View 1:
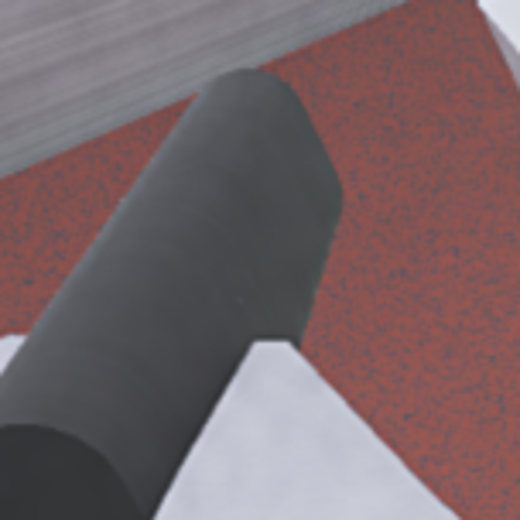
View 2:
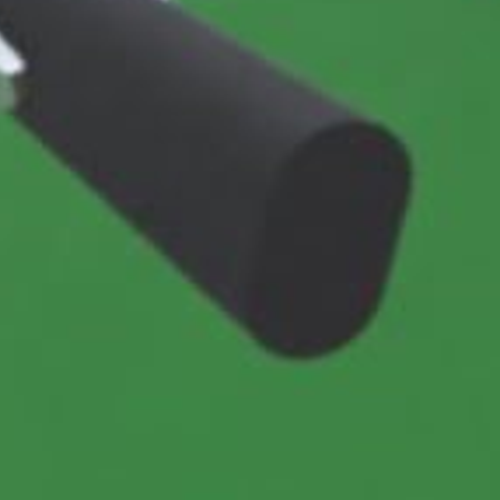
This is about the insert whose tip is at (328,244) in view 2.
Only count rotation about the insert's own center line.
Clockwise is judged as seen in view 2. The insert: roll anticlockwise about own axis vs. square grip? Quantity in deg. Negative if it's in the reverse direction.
-26
